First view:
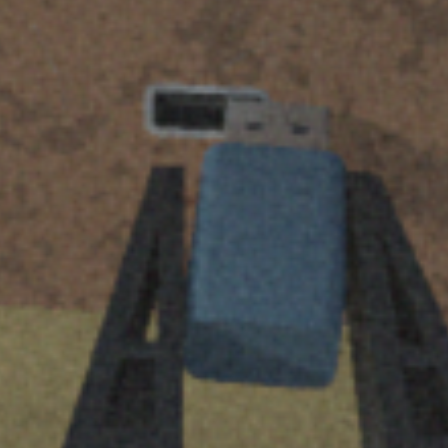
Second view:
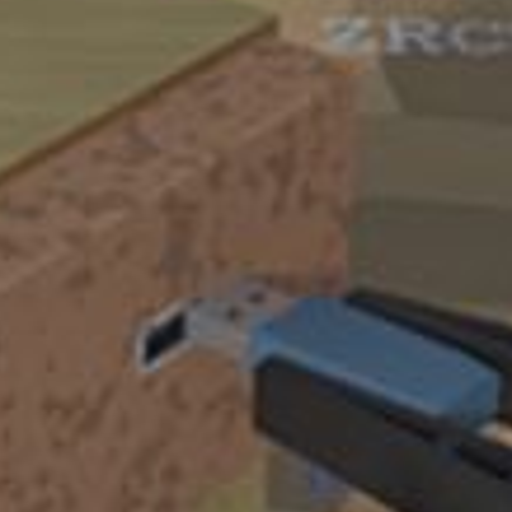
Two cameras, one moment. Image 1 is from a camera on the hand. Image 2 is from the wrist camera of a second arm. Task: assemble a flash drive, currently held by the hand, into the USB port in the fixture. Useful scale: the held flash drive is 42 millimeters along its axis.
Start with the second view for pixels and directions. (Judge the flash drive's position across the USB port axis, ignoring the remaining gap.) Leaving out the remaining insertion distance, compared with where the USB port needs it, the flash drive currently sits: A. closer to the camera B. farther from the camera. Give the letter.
B
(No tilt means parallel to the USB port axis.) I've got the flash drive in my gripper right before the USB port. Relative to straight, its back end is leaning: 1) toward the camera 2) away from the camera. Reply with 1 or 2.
1
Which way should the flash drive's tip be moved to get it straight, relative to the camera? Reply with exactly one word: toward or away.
toward
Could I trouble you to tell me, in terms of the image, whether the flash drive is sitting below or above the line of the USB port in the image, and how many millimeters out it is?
Above, 5.2 mm
